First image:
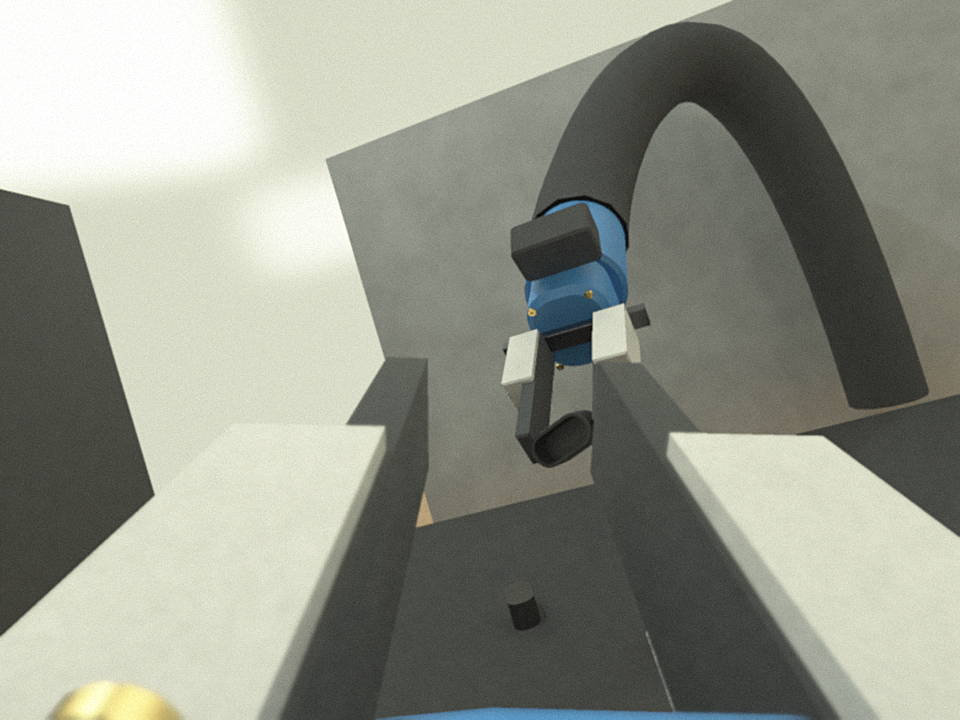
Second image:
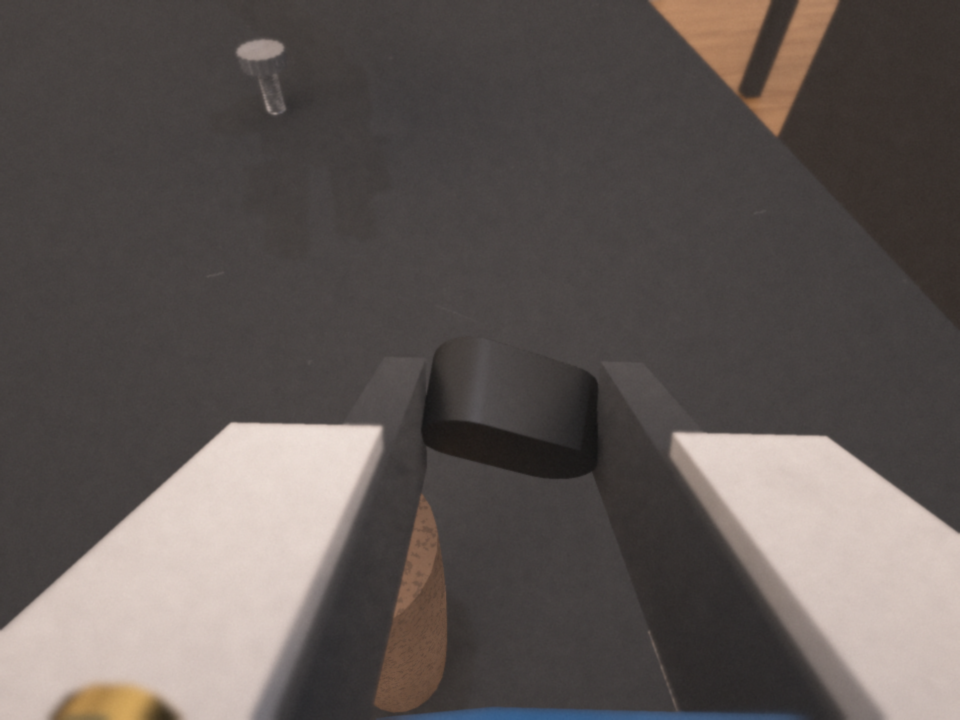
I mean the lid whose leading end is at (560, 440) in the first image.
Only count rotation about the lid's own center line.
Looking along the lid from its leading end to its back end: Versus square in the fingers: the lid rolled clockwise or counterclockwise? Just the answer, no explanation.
Counterclockwise
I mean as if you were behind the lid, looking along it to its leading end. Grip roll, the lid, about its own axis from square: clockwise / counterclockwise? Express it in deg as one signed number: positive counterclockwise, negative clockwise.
-22
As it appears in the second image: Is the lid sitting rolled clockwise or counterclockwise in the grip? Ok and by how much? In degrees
Clockwise, 22°
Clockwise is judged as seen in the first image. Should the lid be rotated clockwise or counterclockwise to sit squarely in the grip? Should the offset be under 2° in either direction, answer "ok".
Clockwise
